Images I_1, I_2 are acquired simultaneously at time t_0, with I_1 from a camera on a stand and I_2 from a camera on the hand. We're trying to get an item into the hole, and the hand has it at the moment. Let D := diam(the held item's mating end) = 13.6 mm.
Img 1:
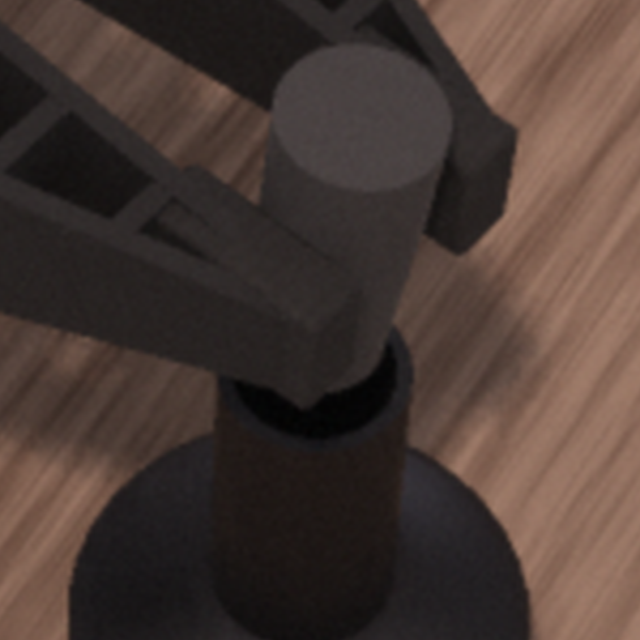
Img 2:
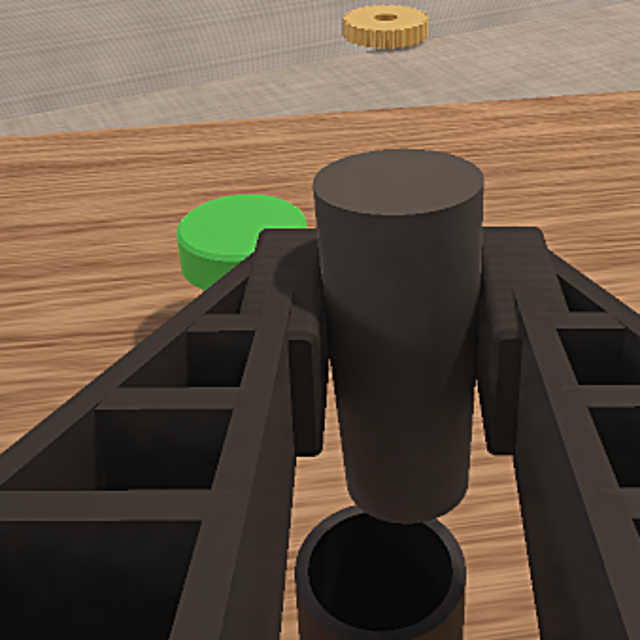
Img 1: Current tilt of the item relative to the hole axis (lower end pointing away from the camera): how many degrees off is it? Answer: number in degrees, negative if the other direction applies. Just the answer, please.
2
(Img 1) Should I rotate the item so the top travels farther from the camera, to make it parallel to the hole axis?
yes
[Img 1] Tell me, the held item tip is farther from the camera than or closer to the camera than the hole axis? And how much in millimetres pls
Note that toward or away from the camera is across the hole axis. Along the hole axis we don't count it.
closer, 3.3 mm
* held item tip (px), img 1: (315, 333)
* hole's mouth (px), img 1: (314, 369)
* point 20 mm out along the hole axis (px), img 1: (323, 234)
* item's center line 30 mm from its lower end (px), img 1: (359, 129)
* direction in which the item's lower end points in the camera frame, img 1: [-0.08, 0.56, 0.83]
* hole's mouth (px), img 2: (380, 567)
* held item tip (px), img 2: (407, 479)
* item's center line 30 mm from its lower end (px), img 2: (398, 197)
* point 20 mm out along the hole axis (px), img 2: (378, 414)
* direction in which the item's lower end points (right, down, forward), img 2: [0.04, 0.92, 0.39]
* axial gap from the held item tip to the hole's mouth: 10.2 mm
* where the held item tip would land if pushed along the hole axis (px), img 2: (406, 552)
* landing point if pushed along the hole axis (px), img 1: (310, 400)
